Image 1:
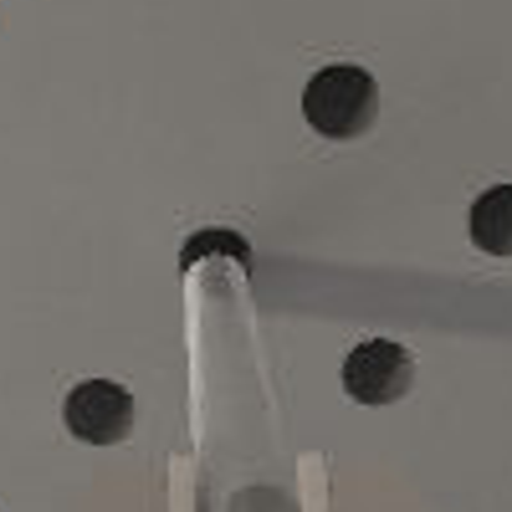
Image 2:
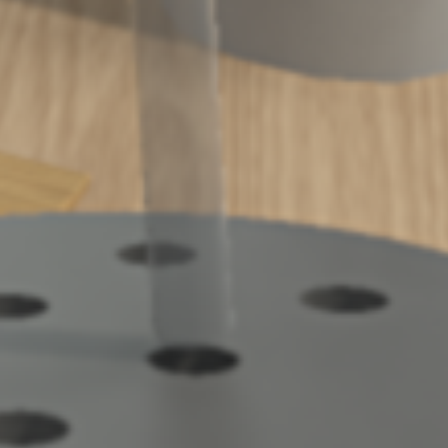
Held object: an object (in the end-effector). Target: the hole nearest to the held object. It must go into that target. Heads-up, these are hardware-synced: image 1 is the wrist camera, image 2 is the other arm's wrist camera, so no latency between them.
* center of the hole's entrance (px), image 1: (216,262)
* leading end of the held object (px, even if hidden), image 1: (216,282)
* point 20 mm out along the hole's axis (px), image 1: (213,325)
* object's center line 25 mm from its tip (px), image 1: (224,345)
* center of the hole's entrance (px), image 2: (192,359)
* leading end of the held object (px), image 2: (193,334)
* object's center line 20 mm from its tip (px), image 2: (181,159)
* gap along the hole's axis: 2.1 mm
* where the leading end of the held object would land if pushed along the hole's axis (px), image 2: (193,353)
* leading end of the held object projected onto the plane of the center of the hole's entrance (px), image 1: (216,276)
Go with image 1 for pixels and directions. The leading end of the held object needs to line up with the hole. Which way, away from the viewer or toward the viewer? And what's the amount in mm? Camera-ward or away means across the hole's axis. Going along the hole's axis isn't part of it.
1.9 mm toward
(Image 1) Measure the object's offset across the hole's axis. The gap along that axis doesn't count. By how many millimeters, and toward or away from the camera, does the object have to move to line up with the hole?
1.9 mm toward the camera.
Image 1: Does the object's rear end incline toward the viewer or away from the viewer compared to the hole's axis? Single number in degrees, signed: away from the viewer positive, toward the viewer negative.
-6
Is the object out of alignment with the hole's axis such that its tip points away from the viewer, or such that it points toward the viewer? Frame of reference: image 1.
away
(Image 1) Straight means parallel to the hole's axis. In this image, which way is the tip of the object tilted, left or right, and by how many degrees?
Left, 3 degrees
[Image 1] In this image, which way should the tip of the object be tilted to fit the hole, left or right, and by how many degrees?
Right, 3 degrees
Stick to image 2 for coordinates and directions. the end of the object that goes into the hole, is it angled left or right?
right
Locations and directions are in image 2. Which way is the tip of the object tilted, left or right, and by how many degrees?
Right, 3 degrees
